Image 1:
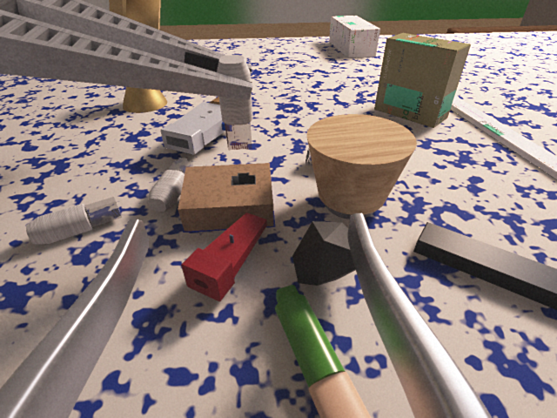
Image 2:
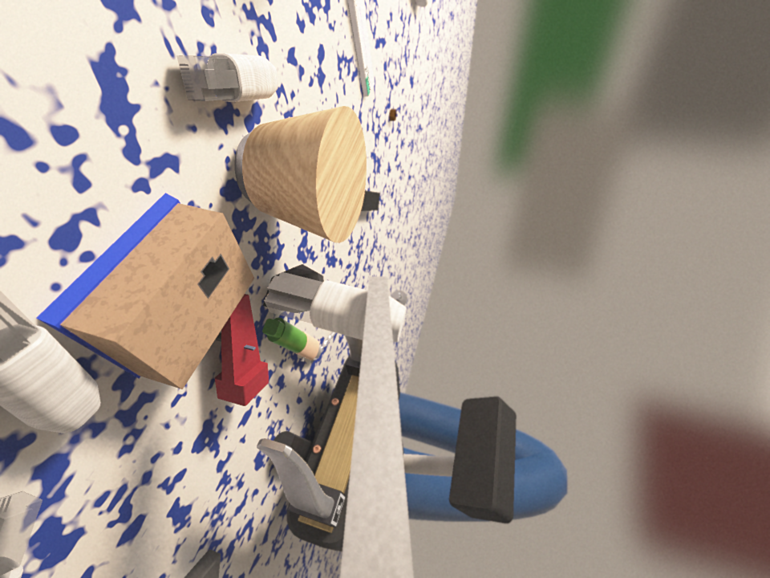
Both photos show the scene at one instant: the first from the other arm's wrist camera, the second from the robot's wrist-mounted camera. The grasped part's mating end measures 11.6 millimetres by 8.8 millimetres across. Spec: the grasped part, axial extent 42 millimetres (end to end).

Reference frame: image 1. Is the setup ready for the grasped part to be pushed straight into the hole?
Yes. It's lined up and straight, so push it straight in.
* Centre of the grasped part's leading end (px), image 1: (240, 145)
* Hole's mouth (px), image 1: (243, 180)
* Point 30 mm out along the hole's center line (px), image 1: (238, 131)
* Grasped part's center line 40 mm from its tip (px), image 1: (232, 63)
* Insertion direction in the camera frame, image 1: [0.00, 0.71, 0.70]
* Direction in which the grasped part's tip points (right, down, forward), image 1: [0.00, 0.71, 0.70]
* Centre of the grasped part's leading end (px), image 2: (275, 291)
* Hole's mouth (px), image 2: (214, 276)
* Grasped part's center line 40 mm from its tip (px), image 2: (396, 323)
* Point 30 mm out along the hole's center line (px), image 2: (299, 298)
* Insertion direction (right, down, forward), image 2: [-0.96, -0.24, 0.14]
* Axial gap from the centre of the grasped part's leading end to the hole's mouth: 21.7 mm
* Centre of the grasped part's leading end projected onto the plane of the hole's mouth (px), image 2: (214, 276)
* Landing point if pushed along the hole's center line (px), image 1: (243, 180)

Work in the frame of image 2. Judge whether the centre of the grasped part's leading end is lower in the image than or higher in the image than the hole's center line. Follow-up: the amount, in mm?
0.0 mm
